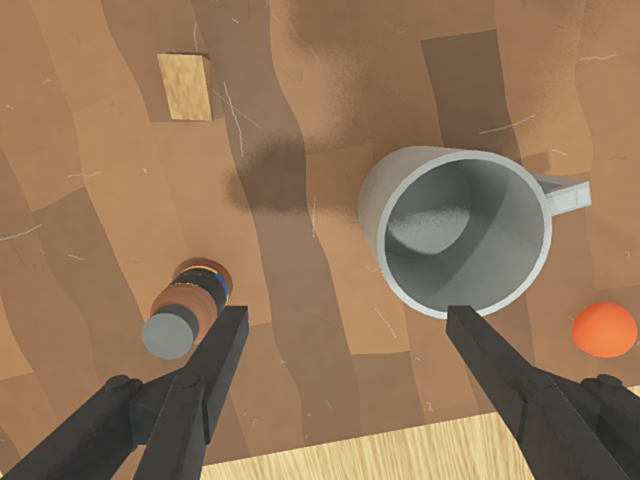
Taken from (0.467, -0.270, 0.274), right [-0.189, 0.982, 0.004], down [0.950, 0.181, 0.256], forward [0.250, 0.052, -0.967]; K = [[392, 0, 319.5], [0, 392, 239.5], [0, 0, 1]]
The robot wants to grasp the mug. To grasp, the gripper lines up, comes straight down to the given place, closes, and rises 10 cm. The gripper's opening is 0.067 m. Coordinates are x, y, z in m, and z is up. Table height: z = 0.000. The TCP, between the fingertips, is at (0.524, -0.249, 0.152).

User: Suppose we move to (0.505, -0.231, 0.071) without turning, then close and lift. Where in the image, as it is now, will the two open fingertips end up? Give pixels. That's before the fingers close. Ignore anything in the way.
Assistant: (312, 224) and (439, 224)

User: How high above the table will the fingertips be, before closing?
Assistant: 0.071 m

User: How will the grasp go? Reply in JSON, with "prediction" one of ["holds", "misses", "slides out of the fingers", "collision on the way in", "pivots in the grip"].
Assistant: {"prediction": "holds"}

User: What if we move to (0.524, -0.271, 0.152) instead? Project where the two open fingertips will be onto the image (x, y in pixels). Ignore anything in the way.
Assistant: (182, 308) and (381, 308)

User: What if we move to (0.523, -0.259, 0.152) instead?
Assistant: (219, 311) and (419, 311)

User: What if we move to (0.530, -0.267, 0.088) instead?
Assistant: (232, 265) and (366, 265)
